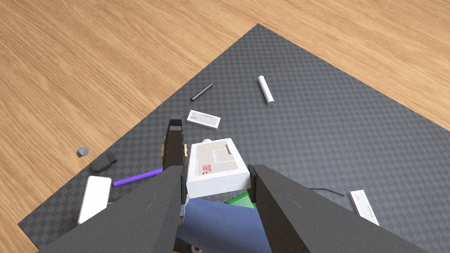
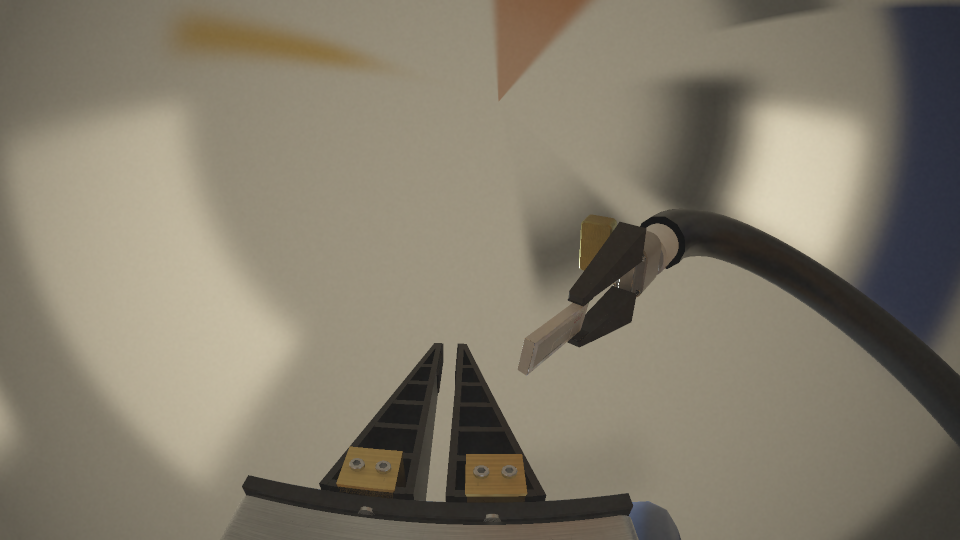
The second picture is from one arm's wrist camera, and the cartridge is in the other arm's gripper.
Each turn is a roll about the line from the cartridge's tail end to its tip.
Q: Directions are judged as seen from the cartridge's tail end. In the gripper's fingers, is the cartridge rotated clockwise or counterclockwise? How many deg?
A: 9° counterclockwise
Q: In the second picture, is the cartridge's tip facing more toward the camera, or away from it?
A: Toward
